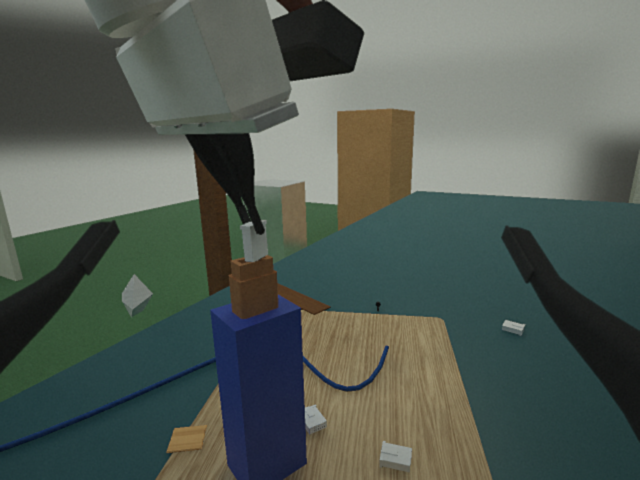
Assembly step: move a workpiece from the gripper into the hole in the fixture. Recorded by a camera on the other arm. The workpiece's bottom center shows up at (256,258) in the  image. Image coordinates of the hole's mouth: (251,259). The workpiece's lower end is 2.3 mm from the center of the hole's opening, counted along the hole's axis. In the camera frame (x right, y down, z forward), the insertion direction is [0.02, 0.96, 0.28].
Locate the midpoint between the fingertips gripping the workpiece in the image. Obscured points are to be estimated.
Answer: (255,231)
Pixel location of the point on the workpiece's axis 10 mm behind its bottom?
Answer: (255,242)
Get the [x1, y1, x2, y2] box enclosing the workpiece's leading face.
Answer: [244, 253, 268, 262]
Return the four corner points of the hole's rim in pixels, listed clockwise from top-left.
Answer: (236,260), (261,254), (266,257), (241,263)
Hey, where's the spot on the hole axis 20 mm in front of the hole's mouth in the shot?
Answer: (249,228)
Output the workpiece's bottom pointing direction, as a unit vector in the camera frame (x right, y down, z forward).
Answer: [0.05, 0.97, 0.24]
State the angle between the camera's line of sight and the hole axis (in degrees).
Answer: 72°
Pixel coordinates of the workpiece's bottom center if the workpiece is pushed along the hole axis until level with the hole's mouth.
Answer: (257,261)
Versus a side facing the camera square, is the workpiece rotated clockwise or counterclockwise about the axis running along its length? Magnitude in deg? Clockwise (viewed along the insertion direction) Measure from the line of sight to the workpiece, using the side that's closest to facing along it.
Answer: Clockwise, 35°
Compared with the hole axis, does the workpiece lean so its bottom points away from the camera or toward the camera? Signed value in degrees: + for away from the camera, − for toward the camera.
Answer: -3
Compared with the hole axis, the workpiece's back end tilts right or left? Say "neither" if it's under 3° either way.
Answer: neither
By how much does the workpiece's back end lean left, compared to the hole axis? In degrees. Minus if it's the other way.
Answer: 1
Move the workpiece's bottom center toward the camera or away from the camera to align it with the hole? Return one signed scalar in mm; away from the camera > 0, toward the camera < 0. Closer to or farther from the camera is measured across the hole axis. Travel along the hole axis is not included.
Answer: 5.5
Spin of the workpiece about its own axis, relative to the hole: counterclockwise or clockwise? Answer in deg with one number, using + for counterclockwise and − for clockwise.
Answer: 28
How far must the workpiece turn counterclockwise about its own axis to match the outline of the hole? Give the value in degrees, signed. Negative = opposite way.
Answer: -28
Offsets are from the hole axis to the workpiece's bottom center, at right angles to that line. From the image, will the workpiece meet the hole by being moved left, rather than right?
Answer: Yes
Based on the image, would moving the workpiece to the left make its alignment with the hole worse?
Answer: No
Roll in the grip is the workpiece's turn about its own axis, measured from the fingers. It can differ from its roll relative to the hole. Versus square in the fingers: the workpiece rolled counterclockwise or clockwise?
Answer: Counterclockwise
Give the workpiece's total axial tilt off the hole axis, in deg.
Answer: 3°
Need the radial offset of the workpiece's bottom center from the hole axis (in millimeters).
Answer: 6.3 mm
